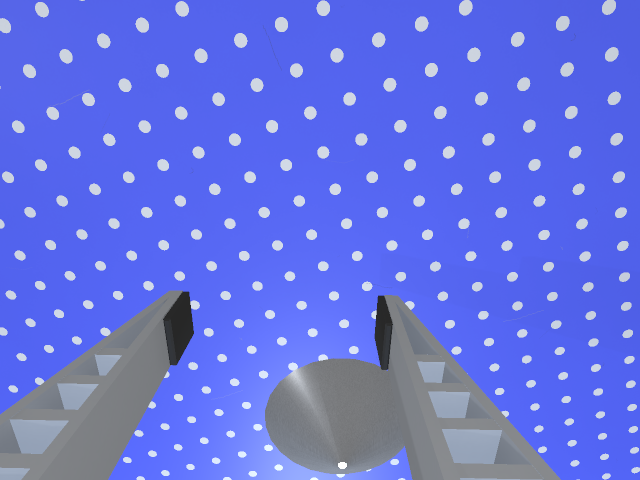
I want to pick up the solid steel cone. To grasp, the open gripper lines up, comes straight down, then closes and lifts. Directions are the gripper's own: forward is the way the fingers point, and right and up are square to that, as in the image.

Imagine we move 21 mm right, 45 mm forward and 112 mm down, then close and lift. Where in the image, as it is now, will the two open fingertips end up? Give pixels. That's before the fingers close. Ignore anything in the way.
(287, 458) and (391, 460)

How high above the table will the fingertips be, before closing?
16 mm

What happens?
It slips out of the fingers as they lift.

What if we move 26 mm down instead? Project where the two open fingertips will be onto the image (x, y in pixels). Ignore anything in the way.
(200, 386) and (369, 389)

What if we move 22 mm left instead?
(115, 310) and (298, 314)

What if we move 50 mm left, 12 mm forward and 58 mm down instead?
(82, 429) and (223, 432)

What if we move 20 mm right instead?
(260, 314) and (445, 318)
